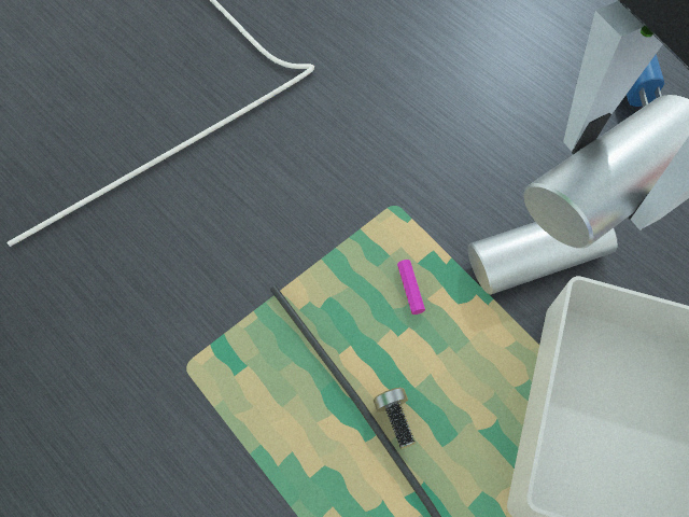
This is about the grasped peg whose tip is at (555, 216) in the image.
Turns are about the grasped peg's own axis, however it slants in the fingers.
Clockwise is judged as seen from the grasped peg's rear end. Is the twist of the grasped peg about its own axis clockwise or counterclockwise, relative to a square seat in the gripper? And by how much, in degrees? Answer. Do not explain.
11 degrees clockwise
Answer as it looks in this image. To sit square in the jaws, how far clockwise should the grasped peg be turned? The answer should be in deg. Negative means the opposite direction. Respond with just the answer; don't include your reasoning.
11
